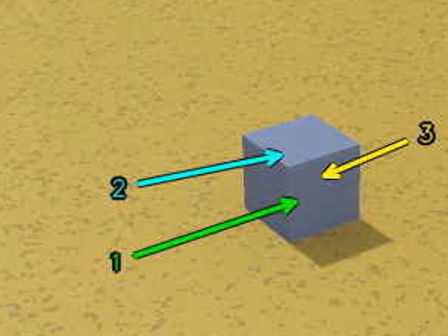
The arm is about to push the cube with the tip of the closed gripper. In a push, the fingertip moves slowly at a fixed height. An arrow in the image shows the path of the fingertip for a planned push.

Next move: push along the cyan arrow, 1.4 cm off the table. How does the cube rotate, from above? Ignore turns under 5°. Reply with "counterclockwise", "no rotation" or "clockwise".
clockwise
